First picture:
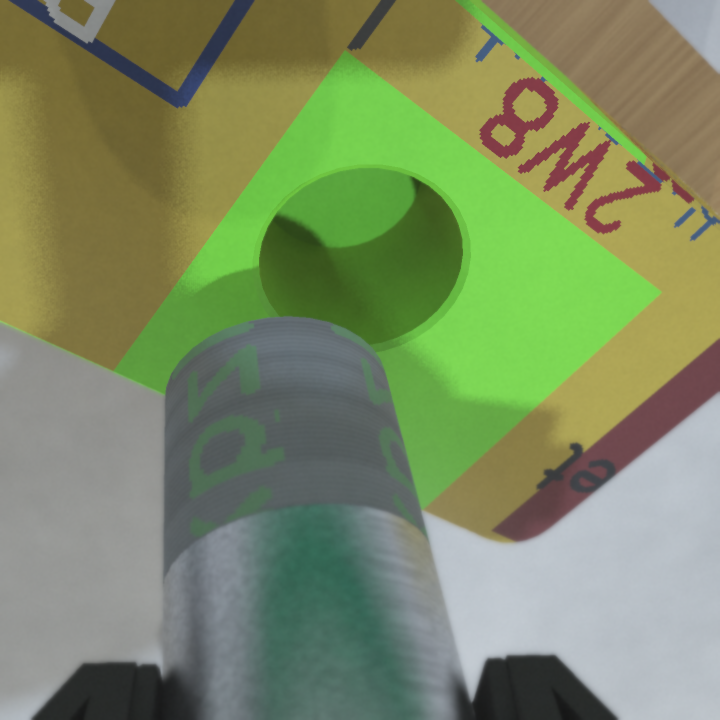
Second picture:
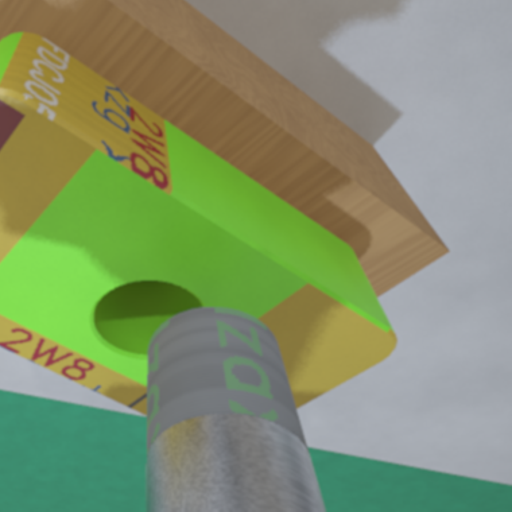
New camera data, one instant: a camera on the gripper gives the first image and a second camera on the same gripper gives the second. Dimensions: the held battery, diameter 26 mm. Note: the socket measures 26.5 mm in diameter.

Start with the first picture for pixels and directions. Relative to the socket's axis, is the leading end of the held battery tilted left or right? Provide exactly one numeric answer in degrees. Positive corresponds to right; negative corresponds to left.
-1

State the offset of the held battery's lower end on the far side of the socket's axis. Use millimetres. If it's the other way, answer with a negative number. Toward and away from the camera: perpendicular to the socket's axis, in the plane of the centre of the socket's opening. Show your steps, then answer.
The first picture: leading end at (278, 396), socket at (363, 267)
The second picture: leading end at (212, 355), socket at (149, 322)
Let g be the gap along the axis, d the offset away from the first picture's camera, and s the offset to the right in the first picture
s ≈ -12.8 mm
In the first picture it looks 12.2 mm out along the axis: 0.53 g + 0.84 d + 0.1 s = 12.2
In the second picture it looks 6.6 mm out along the axis: 0.76 g - 0.64 d + 0.04 s = 6.6
Solving: g = 14.9 mm, d = 6.6 mm
Final answer: 6.6

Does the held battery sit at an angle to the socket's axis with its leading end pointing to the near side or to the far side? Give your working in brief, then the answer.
Leading end at (278, 396)
30 mm back along its center line: (308, 637)
If it were straight, that would be at (294, 617)
The difference has a component of 24.9 px to the far side
At about 6.43 px/mm, that's 24.9 / 6.43 = 3.9 mm
Its tail end leans asin(3.9 / 30) = 7° that way, so its leading end points to the near side
Final answer: near side

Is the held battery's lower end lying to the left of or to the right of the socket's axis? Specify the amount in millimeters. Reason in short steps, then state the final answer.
Leading end at (278, 396), socket at (363, 267)
Gap along the axis ≈ 14.8 mm
Pushed straight in, it lands at (272, 324)
Its miss has a component of 98.0 px left
Scale that way ≈ 7.68 px/mm
Offset = 98.0 / 7.68 = 12.8 mm
Final answer: left, 12.8 mm
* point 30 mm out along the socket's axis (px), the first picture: (403, 426)
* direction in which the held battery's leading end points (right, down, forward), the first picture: [-0.16, -0.70, 0.69]
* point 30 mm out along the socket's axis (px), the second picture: (154, 447)
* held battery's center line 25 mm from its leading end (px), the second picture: (227, 471)
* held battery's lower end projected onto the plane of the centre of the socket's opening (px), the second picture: (203, 300)

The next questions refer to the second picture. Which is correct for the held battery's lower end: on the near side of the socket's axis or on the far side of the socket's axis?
near side

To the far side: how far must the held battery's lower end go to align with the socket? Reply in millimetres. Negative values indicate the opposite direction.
6.5

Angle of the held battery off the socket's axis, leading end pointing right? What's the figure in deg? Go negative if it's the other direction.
1
